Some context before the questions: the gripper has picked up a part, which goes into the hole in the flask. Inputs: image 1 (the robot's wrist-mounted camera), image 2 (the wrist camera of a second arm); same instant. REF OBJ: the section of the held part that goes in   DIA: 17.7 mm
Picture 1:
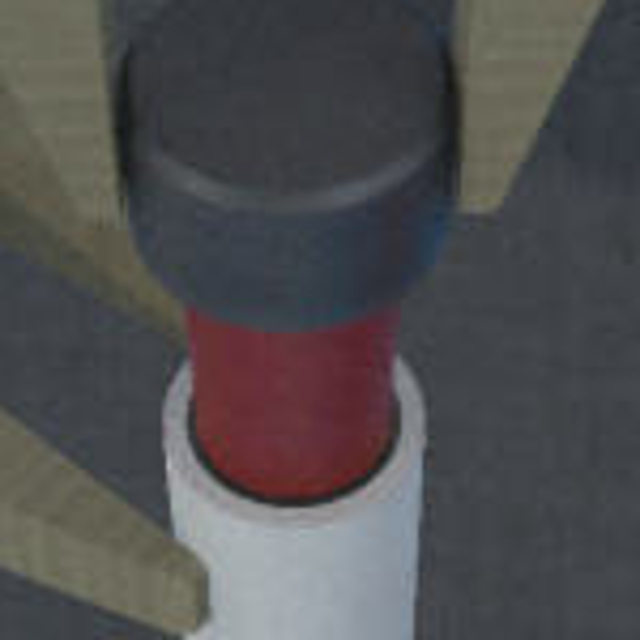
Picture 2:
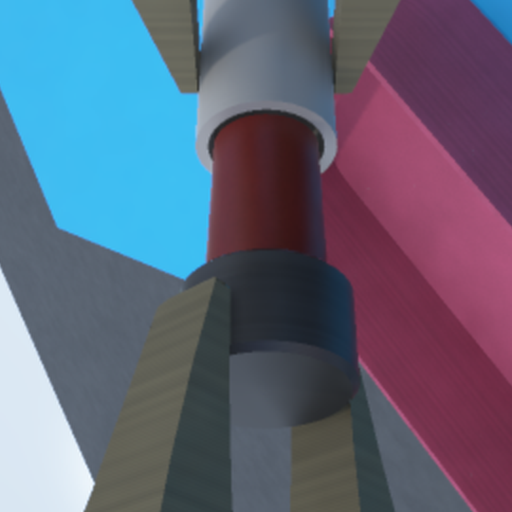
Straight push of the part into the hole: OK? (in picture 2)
Yes. It's lined up and straight, so push it straight in.

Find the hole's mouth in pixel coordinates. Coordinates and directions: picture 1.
(293,418)

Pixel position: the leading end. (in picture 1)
(293,417)

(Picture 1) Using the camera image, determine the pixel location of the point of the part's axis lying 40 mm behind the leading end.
(287,90)

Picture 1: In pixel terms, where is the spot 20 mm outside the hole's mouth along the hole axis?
(290,269)

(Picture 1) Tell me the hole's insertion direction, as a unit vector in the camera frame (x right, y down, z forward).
[0.01, 0.63, 0.77]

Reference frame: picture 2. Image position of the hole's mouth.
(266,147)

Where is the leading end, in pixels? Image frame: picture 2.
(266,148)

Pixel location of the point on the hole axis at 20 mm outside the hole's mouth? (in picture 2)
(266,253)

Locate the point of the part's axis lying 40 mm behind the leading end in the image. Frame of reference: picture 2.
(266,381)

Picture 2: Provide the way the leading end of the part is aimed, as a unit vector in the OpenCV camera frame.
[0.00, -0.75, 0.66]

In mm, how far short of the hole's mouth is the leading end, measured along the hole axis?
0.2 mm

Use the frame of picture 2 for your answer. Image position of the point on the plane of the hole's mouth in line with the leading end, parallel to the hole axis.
(266,147)

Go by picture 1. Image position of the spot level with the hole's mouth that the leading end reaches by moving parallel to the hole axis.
(293,418)
